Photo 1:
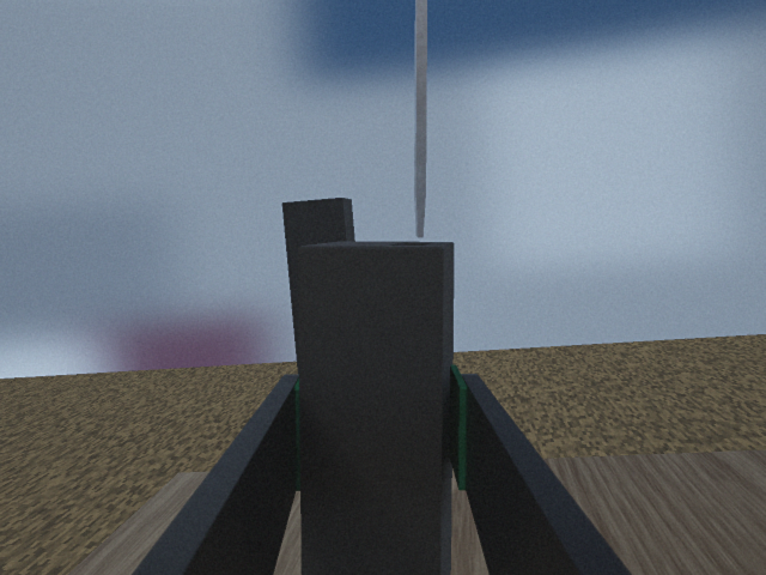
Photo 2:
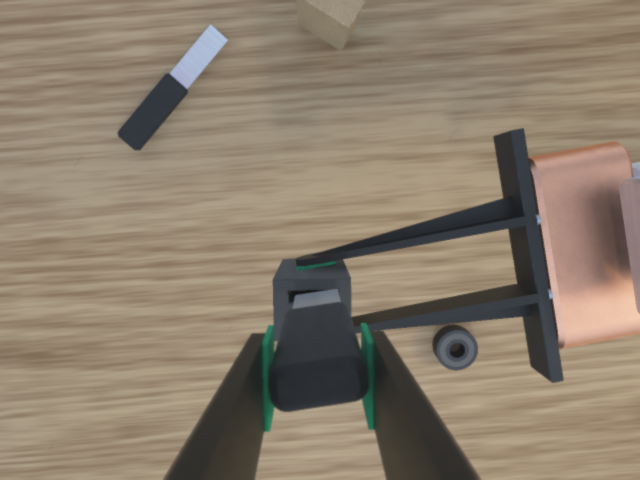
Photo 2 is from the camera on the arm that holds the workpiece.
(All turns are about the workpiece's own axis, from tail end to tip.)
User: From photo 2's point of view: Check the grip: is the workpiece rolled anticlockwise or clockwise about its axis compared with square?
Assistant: anticlockwise

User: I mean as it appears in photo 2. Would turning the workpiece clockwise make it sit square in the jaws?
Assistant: yes

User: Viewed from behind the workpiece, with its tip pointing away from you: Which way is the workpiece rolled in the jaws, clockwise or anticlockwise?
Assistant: anticlockwise
